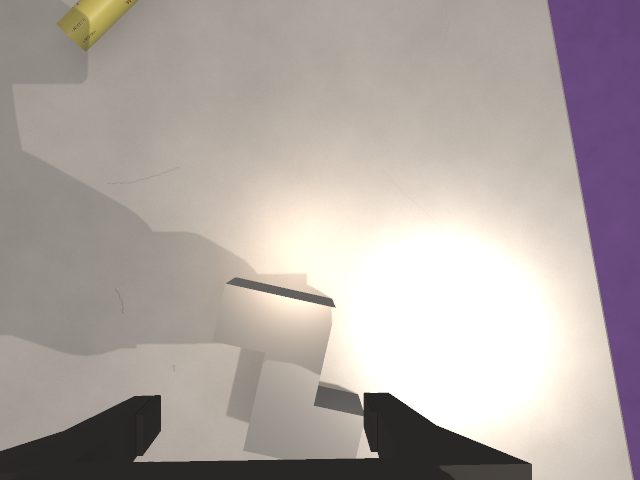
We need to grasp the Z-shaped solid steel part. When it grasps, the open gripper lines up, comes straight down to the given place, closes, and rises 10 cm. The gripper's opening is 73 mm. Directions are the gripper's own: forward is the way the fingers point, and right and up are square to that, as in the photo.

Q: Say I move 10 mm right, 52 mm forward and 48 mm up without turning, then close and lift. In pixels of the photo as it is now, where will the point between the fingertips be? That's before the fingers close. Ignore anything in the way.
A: [294, 266]

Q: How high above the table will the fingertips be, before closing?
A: 12 mm

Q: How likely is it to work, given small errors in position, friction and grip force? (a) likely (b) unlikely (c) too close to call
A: b

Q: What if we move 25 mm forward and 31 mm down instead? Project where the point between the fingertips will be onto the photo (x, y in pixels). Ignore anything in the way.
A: [269, 459]

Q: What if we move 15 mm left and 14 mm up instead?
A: [221, 374]

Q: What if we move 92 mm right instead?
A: [514, 408]

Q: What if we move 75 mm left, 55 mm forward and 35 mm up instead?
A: [117, 295]
